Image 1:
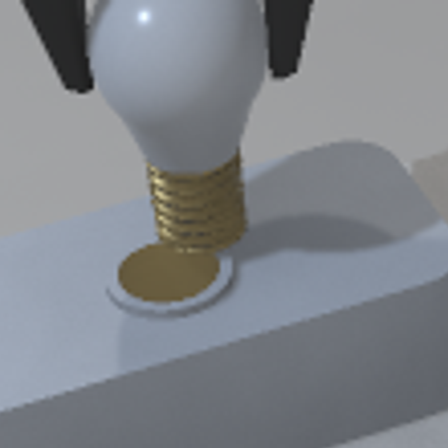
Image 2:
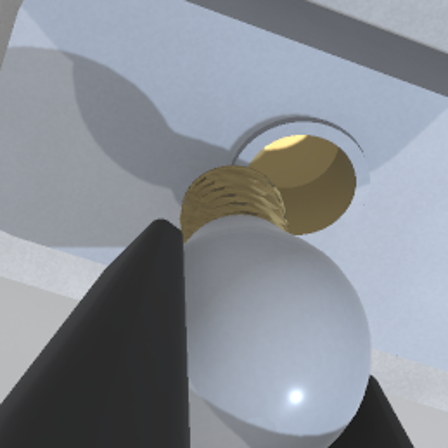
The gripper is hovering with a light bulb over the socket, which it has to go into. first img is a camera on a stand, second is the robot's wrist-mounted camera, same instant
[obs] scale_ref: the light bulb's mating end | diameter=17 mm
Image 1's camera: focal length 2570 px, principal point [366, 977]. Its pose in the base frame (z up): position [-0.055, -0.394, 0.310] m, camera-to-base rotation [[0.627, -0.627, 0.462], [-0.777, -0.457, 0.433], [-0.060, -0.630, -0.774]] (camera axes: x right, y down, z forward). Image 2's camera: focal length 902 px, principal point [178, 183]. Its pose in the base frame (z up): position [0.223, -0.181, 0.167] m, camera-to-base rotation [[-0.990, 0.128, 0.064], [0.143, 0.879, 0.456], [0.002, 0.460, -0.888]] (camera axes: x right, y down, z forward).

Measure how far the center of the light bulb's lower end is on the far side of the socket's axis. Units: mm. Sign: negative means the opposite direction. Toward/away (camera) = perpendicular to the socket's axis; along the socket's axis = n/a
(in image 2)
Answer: 0.9
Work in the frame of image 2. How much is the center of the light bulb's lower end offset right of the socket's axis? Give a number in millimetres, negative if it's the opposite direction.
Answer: -11.4
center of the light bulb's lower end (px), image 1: [202, 229]
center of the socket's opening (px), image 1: [168, 271]
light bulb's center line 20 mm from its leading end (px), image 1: [189, 130]
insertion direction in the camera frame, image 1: [0.06, 0.63, 0.77]
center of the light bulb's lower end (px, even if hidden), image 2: [231, 208]
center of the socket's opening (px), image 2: [299, 186]
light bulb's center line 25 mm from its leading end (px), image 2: [241, 297]
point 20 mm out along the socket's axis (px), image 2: [316, 251]
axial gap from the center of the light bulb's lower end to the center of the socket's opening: 1.6 mm
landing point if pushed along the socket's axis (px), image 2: [231, 204]
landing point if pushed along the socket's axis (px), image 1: [203, 236]
